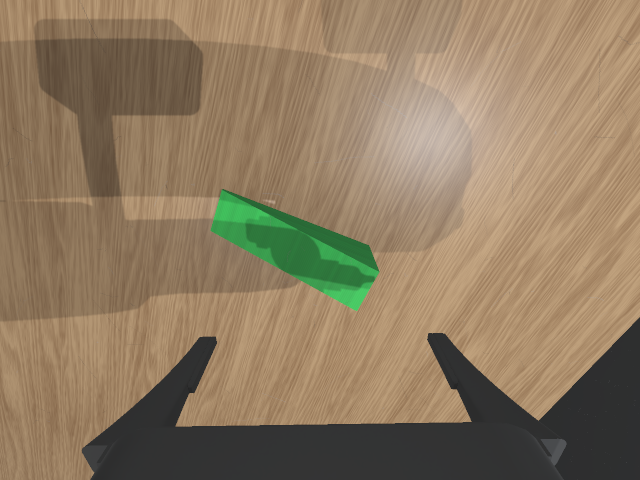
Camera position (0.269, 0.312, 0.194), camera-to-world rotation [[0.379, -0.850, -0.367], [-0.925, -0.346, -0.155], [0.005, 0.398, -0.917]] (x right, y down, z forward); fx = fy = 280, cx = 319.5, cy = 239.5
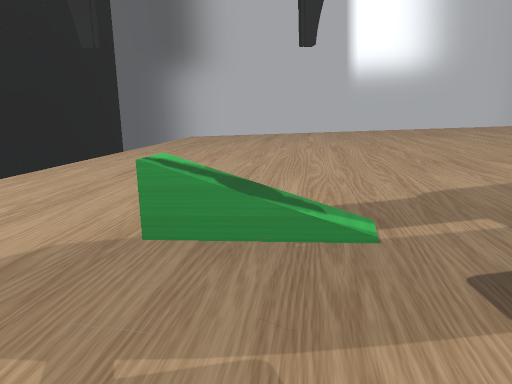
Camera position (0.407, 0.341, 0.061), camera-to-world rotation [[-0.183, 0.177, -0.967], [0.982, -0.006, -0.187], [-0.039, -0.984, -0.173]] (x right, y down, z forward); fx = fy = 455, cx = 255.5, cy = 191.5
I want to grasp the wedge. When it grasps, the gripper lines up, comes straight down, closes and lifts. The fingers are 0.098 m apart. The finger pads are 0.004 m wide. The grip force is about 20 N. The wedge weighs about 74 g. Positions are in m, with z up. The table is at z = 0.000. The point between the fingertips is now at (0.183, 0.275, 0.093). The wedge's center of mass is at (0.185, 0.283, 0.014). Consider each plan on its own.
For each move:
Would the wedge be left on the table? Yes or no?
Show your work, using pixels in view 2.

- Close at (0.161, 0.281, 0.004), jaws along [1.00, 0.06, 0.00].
Open fingertips: (216, 237) and (246, 197)
Their height above the table: 0.004 m
Way in: clear.
The fingers overlap it by 0.025 m from their tips.
Width at the pads: 0.032 m
Once gripped, the pads press on it head-on.
Weight: about 74 g
Center of mass: (227, 206), 0.001 m horizontally from the middle of where it's gripped
The pads can hold that.
Answer: No

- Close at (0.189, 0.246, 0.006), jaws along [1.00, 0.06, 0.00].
Open fingertips: (118, 251) and (182, 203)
Their height above the table: 0.006 m
Way in: clear.
The fingers overlap it by 0.035 m from their tips.
Width at the pads: 0.032 m
Once gripped, the pads press on it head-on.
Weight: about 74 g
Center of mass: (227, 206), 0.039 m horizontally from the middle of where it's gripped
The pads can hold that.
Answer: No

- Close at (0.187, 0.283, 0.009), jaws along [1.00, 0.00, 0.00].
Open fingertips: (197, 242) and (245, 197)
Their height above the table: 0.009 m
Way in: clear.
The fingers overlap it by 0.019 m from their tips.
Width at the pads: 0.032 m
Once gripped, the pads press on it head-on.
Weight: about 74 g
Center of mass: (227, 206), 0.001 m horizontally from the middle of where it's gripped
The pads can hold that.
Answer: No

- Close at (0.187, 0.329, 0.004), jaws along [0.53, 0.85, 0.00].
Open fingertips: (246, 213) and (413, 241)
Their height above the table: 0.004 m
Way in: clear.
The fingers overlap it by 0.018 m from their tips.
They meet a corner or a slope.
That's too steep for friction to hold.
Answer: Yes

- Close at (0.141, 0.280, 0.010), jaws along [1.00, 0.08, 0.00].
Open fingertips: (227, 215) and (250, 183)
Their height above the table: 0.010 m
Way in: a finger hits the wedge at (222, 182).
Answer: Yes
